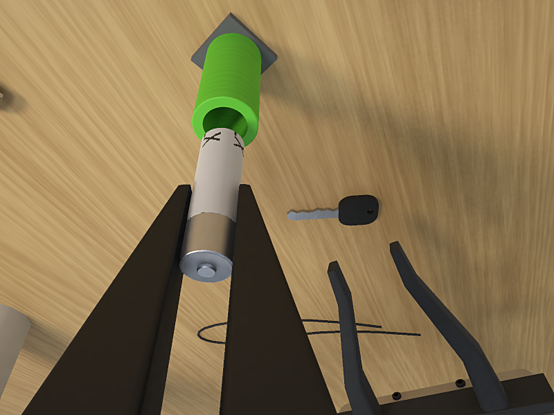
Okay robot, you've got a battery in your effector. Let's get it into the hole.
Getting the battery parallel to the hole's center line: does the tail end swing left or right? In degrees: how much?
0°
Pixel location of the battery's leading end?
[223, 144]
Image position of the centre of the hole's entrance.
[225, 126]
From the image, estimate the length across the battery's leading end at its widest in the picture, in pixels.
43
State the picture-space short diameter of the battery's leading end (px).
33
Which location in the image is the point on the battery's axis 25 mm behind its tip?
[216, 198]
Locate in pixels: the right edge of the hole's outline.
[247, 129]
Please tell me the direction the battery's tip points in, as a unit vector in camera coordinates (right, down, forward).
[0.00, -0.73, 0.68]
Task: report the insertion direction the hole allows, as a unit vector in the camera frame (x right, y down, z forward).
[0.00, -0.73, 0.68]
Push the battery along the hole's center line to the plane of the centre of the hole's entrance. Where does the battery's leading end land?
[225, 126]
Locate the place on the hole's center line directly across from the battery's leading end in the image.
[222, 144]
